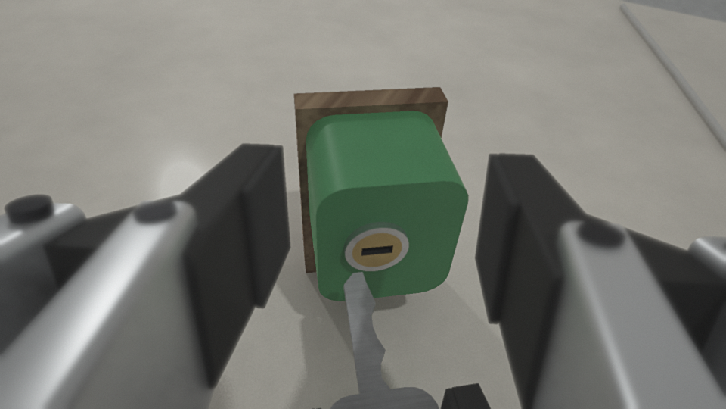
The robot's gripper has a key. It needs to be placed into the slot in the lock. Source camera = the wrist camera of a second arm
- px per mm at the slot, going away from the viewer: 2.3
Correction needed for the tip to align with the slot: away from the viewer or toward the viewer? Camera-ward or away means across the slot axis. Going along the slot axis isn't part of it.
away
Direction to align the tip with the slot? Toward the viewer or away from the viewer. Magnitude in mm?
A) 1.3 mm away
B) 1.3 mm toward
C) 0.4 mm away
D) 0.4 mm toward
A
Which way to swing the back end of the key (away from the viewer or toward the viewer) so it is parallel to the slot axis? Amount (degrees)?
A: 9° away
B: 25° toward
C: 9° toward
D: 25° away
C
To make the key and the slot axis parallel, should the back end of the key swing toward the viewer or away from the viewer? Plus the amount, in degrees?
toward, 9°
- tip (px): [357, 274]
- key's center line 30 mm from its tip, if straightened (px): [378, 382]
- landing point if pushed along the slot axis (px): [353, 252]
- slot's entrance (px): [377, 250]
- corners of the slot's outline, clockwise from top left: [361, 248], [393, 245], [392, 252], [361, 255]
